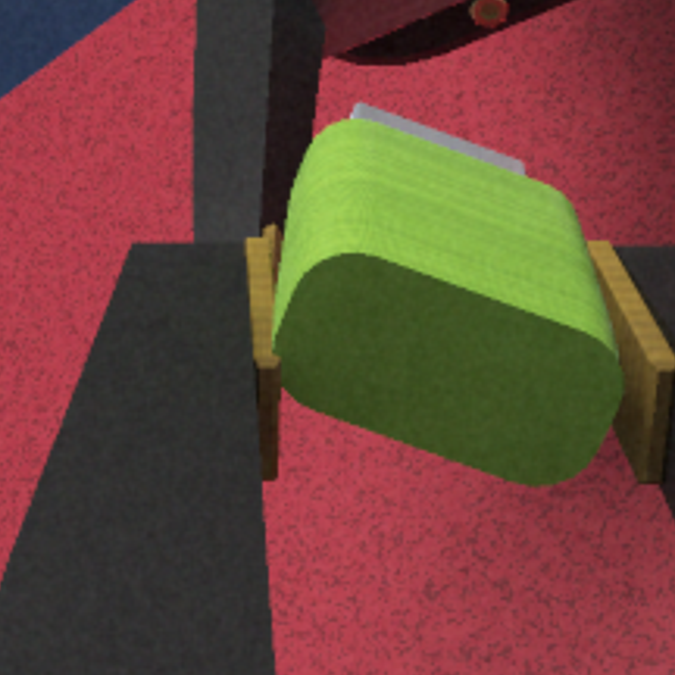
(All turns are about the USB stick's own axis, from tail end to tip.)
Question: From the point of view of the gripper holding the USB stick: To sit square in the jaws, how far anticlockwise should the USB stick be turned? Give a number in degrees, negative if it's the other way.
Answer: 19
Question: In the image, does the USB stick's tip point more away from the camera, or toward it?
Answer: away
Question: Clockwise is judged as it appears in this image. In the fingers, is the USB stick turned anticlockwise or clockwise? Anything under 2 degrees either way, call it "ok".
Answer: clockwise
